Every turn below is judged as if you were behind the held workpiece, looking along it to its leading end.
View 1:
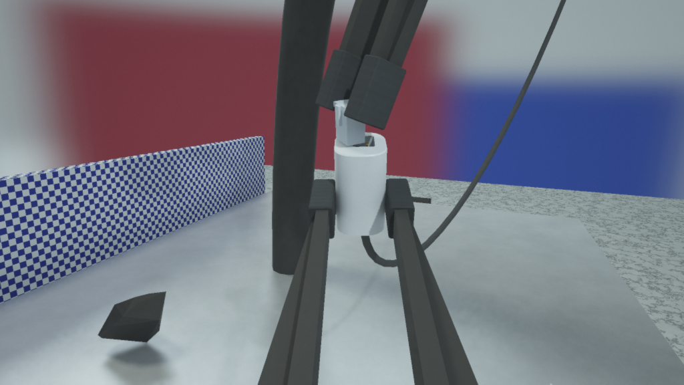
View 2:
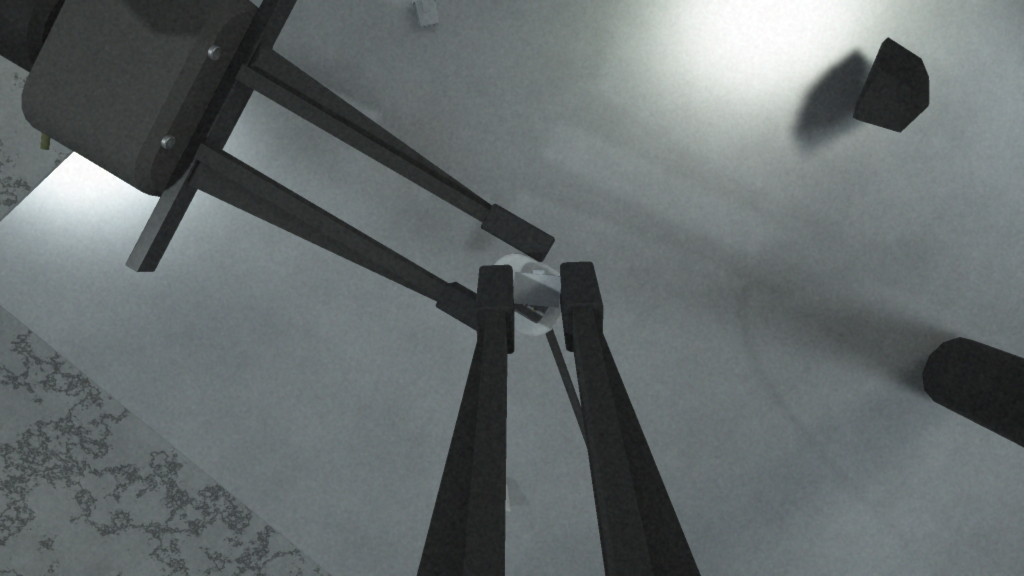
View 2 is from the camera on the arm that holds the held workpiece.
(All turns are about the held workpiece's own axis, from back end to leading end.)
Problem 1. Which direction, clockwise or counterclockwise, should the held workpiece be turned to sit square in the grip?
counterclockwise

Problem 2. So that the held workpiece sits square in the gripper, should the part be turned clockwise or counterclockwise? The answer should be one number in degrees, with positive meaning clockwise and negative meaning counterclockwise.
-7.6
